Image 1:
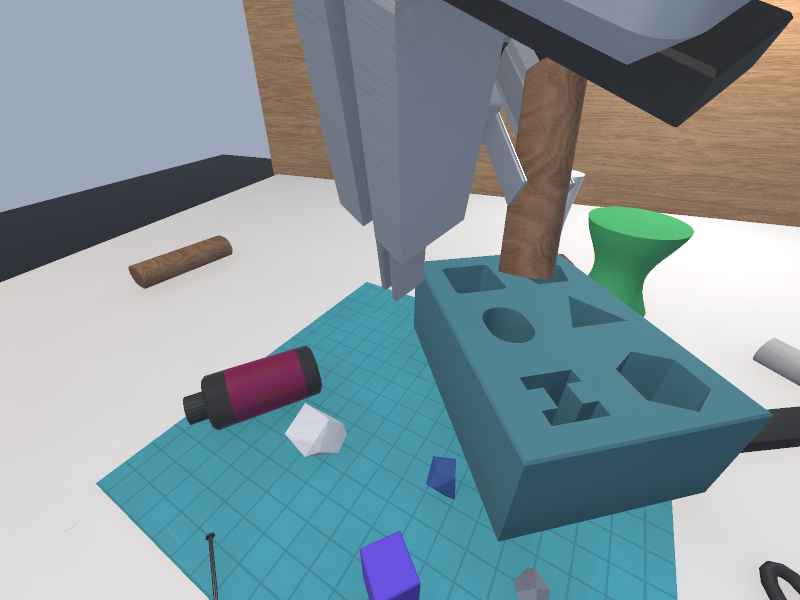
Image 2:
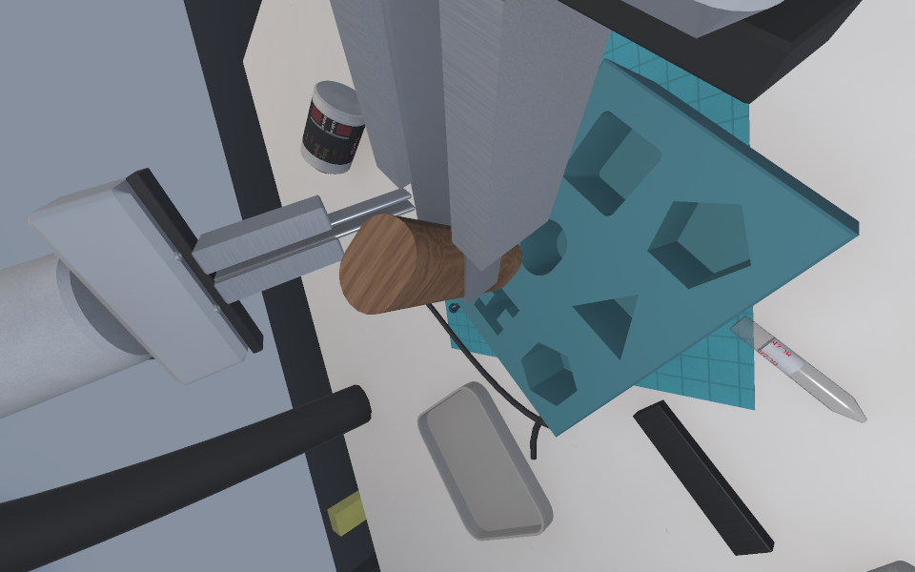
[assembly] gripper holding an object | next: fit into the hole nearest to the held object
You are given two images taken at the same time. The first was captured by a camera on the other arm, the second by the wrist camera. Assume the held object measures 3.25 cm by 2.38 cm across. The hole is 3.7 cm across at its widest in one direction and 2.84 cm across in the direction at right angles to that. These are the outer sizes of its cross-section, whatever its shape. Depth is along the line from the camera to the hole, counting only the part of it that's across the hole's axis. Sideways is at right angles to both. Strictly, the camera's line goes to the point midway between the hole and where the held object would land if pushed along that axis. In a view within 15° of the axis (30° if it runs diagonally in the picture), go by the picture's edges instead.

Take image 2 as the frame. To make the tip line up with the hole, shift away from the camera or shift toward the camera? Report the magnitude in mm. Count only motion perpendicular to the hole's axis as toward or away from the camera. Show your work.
Image 2: tip at [496, 263], hole at [541, 247]
Image 1: tip at [524, 274], hole at [507, 323]
Let g be the gap along the axis, d the offset away from image 2's camera, and s the offset downward in image 2
s ≈ 3.1 mm
In image 2 it looks 25.5 mm out along the axis: 0.57 g + 0.82 d - 0.01 s = 25.5
In image 1 it looks 28.8 mm out along the axis: 0.82 g - 0.57 d - 0.02 s = 28.8
Solving: g = 38.3 mm, d = 4.5 mm
Answer: Toward, 4.5 mm
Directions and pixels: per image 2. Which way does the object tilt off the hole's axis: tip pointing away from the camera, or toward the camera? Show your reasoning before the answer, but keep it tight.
If it were straight, the object would be seen about 42° from end-on
It's seen about 21° from end-on
Its rear end leans 42 - 21 = 21° toward the camera, so its tip points away from the camera
Answer: Away
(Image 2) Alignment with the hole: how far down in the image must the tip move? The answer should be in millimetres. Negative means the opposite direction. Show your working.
Tip at [496, 263], hole at [541, 247]
Gap along the axis ≈ 38.4 mm
Pushed straight in, it lands at [536, 254]
Its miss has a component of 5.1 px down in the image
Scale that way ≈ 1.63 px/mm
Offset = 5.1 / 1.63 = 3.1 mm
Answer: -3.1
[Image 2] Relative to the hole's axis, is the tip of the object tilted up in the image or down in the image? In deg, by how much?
Down, 4 deg
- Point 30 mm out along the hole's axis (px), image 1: [517, 282]
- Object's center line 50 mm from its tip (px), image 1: [539, 179]
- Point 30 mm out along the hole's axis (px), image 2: [510, 254]
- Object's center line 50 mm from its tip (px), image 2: [454, 264]
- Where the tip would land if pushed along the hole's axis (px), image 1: [512, 329]
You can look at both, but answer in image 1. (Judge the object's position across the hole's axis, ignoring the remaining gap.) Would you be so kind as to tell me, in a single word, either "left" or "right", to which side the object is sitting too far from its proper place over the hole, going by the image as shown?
right
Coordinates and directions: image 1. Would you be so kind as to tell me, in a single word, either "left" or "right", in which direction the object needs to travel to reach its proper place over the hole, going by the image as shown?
left
